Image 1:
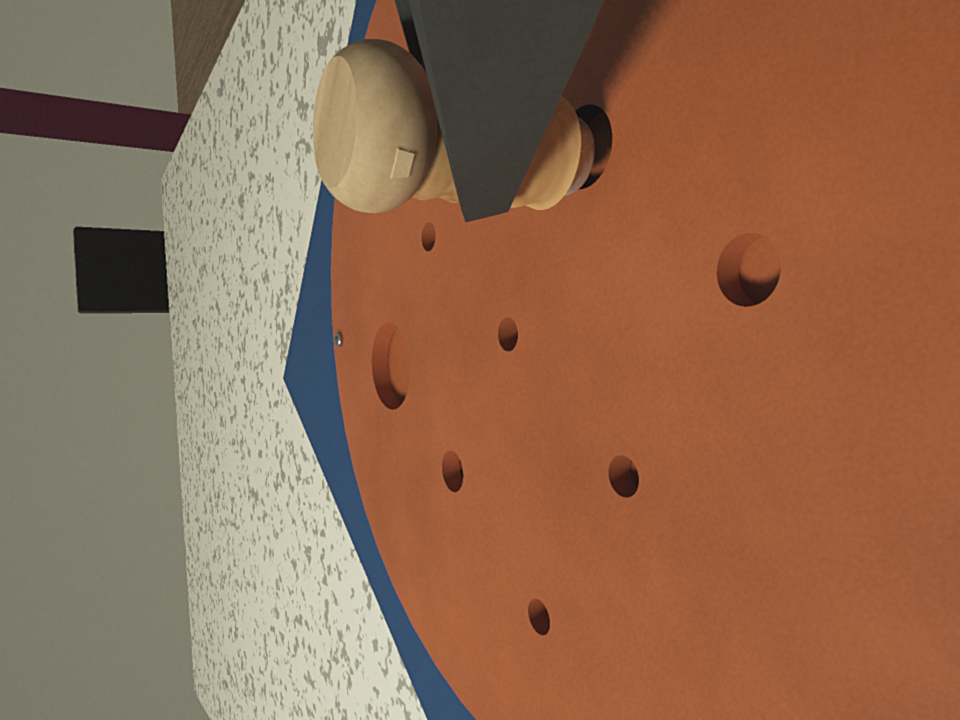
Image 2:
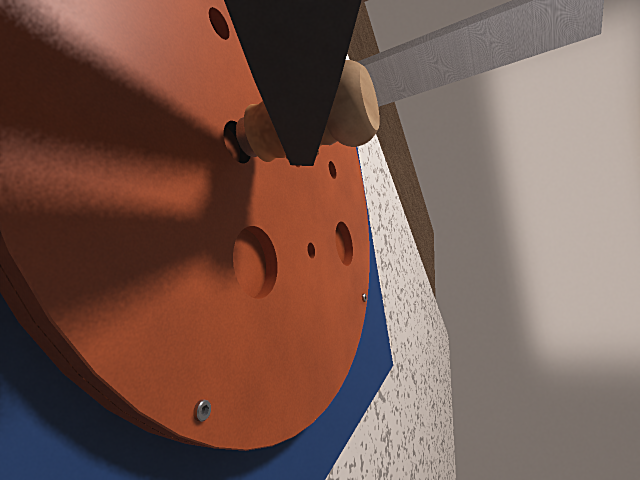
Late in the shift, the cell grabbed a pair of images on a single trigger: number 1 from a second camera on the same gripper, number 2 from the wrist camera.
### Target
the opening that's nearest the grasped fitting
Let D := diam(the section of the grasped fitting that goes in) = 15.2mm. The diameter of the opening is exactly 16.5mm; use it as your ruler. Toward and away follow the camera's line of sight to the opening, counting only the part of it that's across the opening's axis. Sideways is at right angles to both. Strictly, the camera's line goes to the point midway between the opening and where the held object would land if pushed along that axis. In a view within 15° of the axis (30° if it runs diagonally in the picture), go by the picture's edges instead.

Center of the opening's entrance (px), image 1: (583, 147)
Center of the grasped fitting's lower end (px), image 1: (570, 156)
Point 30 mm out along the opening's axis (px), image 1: (455, 126)
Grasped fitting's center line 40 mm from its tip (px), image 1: (385, 130)
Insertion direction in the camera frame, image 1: [0.84, -0.05, 0.55]
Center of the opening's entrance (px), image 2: (238, 142)
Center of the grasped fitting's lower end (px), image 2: (247, 138)
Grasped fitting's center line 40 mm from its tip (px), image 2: (344, 107)
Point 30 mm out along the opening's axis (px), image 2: (306, 118)
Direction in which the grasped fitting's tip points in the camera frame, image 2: [-0.89, 0.14, 0.43]
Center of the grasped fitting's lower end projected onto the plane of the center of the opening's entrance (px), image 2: (240, 140)
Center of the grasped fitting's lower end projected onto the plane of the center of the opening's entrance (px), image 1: (582, 158)
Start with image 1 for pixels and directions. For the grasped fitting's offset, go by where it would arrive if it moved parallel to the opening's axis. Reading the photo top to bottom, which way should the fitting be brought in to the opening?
Toward the top
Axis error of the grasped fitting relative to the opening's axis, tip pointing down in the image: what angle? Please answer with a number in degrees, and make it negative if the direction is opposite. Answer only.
-1
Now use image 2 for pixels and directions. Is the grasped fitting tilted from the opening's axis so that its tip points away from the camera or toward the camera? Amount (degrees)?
0°
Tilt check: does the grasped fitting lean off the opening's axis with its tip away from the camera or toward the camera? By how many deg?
0°
